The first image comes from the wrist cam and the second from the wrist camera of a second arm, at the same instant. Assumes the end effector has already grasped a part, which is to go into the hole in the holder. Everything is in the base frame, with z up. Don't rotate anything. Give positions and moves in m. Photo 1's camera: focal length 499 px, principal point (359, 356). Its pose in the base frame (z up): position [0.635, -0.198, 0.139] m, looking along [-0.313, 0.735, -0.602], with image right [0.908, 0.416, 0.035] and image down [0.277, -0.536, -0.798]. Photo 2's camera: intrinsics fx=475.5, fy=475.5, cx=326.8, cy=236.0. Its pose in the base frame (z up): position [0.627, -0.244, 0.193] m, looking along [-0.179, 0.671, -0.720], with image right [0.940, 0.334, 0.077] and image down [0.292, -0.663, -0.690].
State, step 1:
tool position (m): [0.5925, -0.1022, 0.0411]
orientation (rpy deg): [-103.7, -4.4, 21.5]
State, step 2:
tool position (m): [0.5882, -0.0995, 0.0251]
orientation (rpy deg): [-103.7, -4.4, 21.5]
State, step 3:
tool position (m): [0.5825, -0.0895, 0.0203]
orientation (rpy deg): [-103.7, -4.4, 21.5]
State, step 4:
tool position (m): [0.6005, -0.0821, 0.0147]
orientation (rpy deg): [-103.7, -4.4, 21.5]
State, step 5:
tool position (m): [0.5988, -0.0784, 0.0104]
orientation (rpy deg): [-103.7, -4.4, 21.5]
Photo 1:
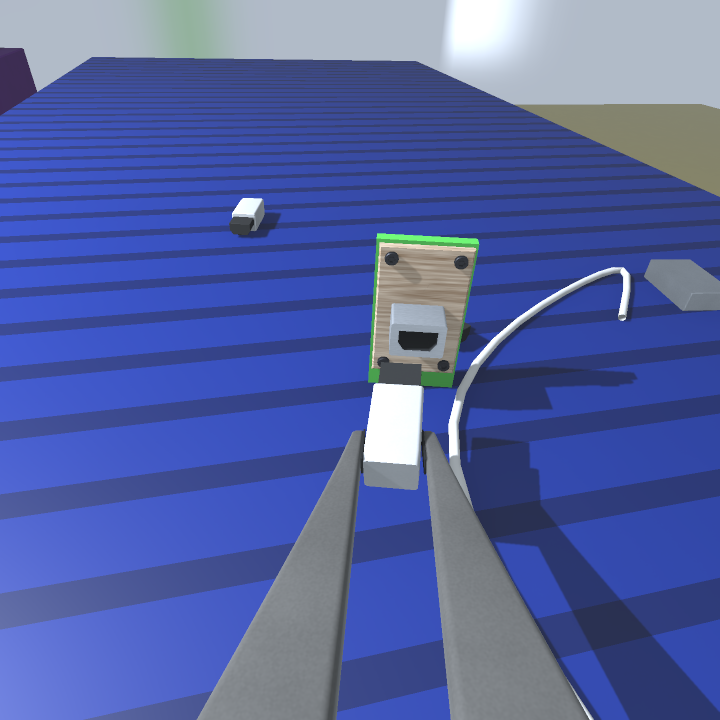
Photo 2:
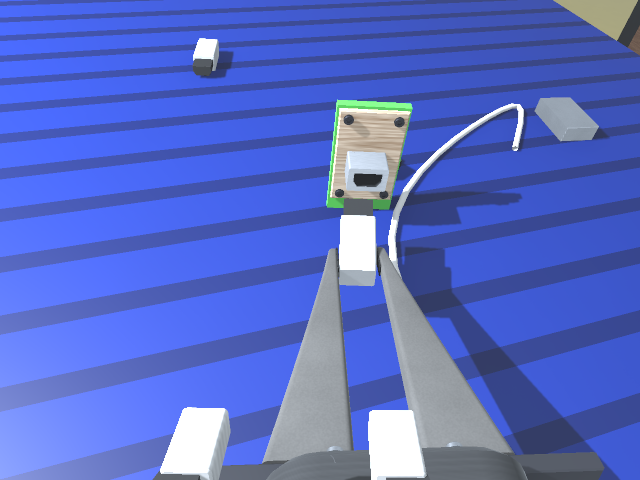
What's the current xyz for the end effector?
[0.5988, -0.0784, 0.0104]
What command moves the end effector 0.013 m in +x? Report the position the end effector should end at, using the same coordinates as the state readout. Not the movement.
[0.6118, -0.0784, 0.0104]
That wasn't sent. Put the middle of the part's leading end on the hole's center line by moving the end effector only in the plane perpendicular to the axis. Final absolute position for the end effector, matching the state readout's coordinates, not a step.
[0.6055, -0.0758, 0.0111]
